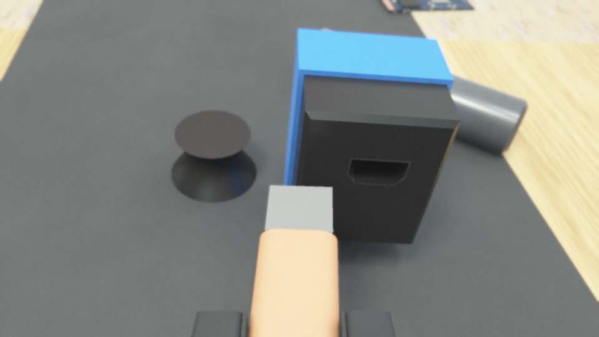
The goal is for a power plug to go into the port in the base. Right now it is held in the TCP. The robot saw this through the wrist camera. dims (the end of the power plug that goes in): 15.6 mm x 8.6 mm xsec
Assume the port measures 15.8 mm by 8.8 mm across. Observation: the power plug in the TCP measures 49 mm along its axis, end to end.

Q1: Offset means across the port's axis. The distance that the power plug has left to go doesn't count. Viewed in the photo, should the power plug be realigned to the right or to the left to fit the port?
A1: Right
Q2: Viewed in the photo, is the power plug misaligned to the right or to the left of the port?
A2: Left
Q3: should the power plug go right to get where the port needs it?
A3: yes
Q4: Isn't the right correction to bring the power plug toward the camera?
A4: No
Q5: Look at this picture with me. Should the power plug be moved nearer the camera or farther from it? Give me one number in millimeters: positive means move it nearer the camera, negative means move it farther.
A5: -5 mm
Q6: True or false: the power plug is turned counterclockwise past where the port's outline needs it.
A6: True
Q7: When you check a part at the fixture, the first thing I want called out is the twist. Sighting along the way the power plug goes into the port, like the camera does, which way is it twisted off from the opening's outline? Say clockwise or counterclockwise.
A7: counterclockwise
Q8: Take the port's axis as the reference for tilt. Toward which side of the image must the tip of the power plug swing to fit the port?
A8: Left
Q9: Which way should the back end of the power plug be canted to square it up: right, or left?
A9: It should be canted right.
